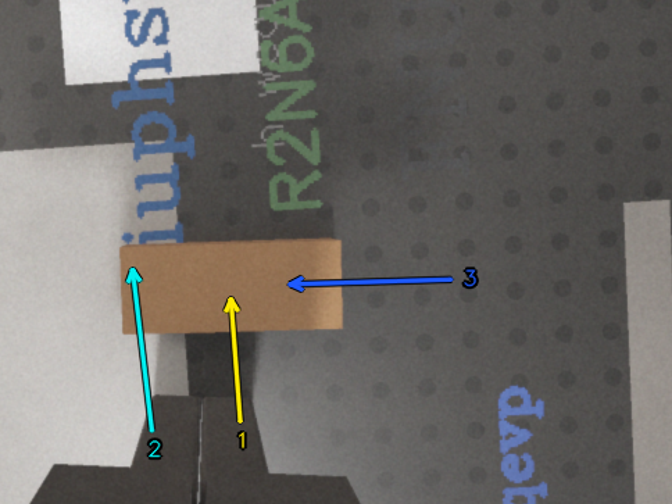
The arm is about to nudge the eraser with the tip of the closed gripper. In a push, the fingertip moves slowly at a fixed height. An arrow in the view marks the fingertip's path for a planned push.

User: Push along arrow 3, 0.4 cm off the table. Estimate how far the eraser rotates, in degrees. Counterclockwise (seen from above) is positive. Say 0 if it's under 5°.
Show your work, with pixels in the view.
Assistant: The push goes from [450, 279] to [290, 284].
In the view, it goes mostly left.
The center of mass is at [229, 284].
The push's line passes through the center of mass.
Pushing left, through the center of mass, slides it with almost no turn.
Answer: 0
